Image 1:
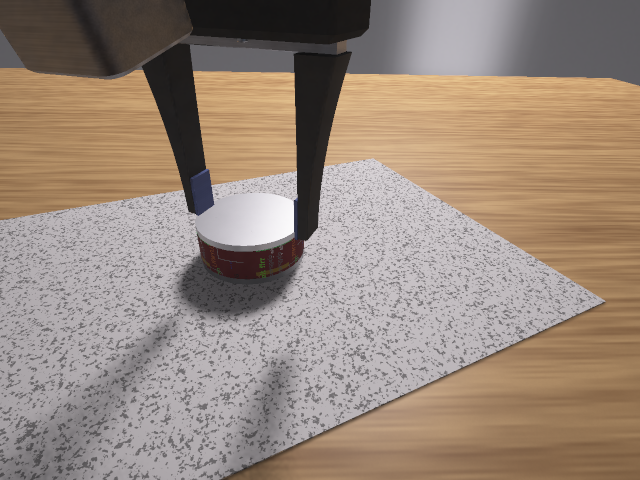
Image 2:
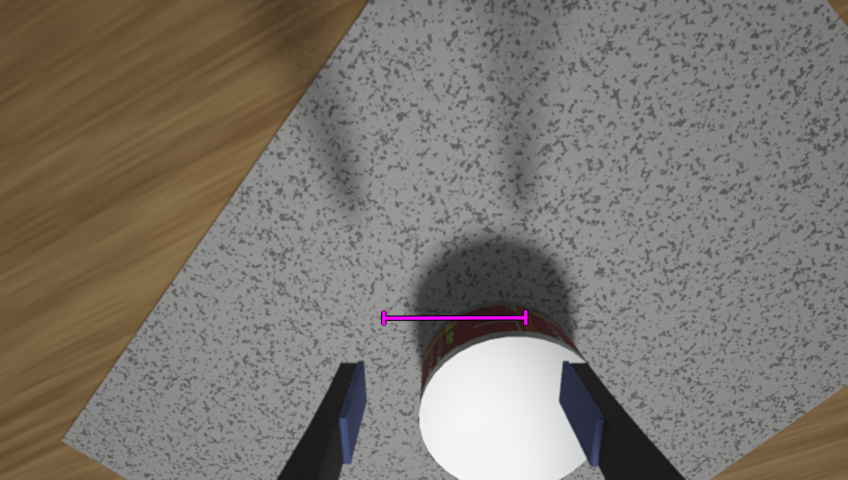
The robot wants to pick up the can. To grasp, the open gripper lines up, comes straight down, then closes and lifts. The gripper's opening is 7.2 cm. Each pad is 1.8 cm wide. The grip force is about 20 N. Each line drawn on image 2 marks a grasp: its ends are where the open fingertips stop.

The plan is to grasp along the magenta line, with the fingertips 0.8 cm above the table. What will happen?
A finger hits the can on the way in.
